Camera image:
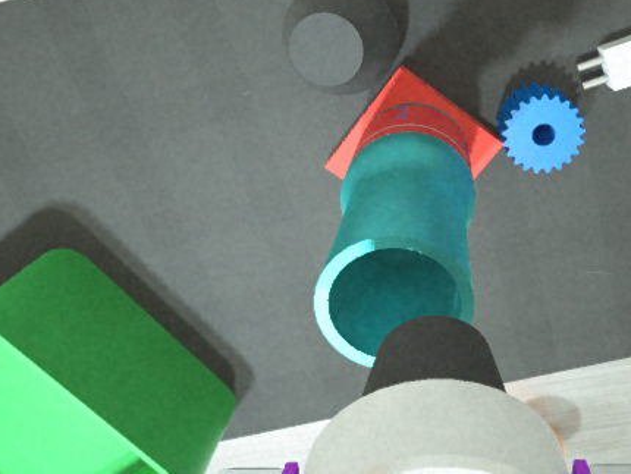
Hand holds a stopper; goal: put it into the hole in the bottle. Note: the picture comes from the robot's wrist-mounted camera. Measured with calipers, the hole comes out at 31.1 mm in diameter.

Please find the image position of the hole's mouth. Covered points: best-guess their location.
(394, 306)
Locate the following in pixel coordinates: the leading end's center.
(434, 363)
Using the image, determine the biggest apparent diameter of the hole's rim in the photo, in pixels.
134
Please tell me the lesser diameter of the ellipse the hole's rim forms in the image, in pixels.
112
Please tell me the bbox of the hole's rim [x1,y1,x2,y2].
[327, 248, 461, 360]
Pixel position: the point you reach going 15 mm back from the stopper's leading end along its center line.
(434, 426)
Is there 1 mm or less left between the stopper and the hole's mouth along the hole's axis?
no
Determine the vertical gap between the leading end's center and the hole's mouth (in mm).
11.7
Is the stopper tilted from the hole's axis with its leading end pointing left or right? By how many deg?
1 degree left
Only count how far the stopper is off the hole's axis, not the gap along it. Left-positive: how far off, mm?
-9.5 mm
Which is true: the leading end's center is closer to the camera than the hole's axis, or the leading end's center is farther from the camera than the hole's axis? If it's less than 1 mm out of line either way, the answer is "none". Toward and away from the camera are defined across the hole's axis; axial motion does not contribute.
farther
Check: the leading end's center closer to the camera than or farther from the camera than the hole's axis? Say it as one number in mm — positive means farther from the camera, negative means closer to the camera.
4.8
